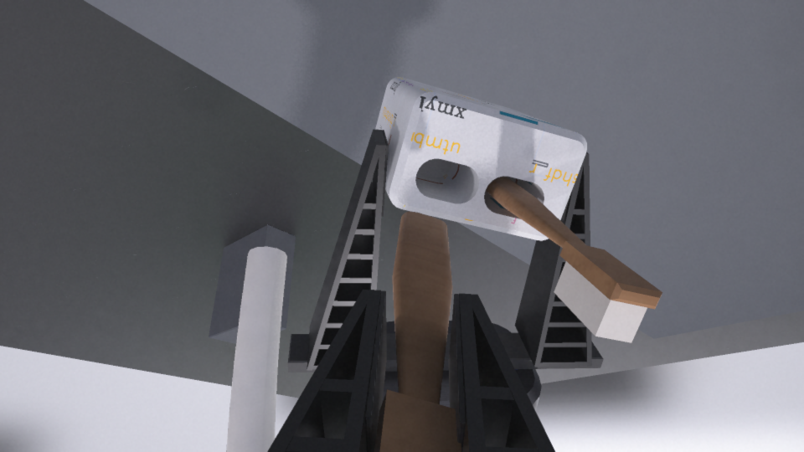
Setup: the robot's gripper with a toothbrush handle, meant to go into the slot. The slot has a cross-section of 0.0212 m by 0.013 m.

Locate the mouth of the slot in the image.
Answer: (447, 181)
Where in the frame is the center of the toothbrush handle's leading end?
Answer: (424, 219)
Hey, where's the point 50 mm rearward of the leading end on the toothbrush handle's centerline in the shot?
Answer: (421, 302)
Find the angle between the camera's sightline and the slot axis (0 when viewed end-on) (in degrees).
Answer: 20°
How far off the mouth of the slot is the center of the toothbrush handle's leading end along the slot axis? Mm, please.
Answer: 16.9 mm
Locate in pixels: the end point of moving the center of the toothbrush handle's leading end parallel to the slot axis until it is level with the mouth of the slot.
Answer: (414, 203)
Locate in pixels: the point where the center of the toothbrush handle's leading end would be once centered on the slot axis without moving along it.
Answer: (461, 196)
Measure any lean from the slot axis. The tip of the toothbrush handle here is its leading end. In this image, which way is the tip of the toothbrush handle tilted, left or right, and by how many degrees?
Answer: Right, 12 degrees
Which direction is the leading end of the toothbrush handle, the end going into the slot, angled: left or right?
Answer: right
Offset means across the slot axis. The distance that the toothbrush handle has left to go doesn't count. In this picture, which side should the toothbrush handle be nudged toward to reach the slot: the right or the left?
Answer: It should be nudged toward the right.
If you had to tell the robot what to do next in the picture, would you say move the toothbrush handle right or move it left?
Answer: I'd say move it right.
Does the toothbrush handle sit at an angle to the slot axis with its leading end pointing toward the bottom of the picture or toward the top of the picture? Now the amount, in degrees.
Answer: up, 1°
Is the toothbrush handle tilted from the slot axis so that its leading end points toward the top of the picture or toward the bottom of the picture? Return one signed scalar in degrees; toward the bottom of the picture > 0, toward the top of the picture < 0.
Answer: -1
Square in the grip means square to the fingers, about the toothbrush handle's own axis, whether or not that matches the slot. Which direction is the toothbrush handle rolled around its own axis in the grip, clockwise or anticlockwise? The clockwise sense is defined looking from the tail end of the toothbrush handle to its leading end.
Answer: clockwise
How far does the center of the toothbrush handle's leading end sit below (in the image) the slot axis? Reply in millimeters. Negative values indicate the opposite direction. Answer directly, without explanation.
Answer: 6.7
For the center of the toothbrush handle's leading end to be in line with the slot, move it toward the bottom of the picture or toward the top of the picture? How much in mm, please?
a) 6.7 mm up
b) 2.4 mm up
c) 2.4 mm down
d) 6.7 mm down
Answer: a
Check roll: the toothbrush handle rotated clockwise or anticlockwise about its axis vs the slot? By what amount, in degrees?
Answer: clockwise, 1°
